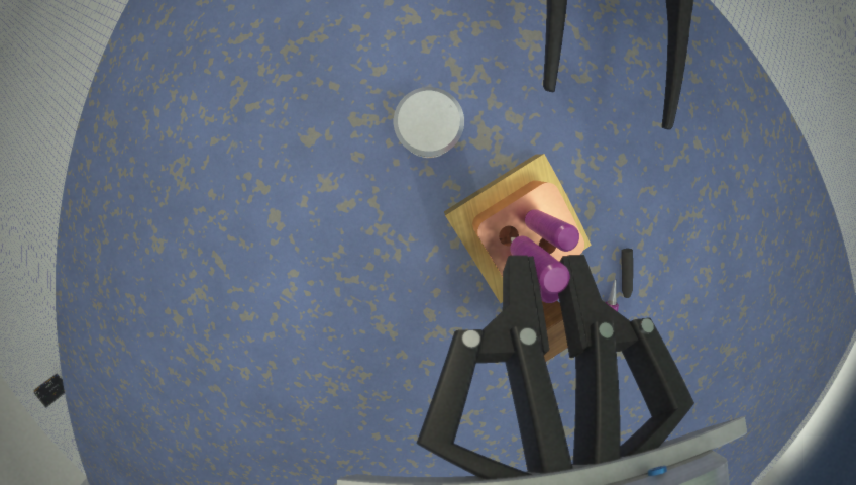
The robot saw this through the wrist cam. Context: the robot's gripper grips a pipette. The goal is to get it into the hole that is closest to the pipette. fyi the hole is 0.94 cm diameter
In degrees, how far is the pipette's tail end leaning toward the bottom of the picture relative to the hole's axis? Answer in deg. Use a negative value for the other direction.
0

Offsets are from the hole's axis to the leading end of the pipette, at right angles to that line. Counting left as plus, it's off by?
-0.7 mm

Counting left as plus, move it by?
0.7 mm

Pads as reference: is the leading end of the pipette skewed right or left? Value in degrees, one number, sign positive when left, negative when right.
0

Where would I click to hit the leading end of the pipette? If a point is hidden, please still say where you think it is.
[511, 238]

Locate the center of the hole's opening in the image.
[508, 235]

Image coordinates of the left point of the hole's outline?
[498, 235]

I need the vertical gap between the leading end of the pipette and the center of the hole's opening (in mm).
3.1 mm

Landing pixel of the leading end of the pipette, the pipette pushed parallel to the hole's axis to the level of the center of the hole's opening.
[510, 237]
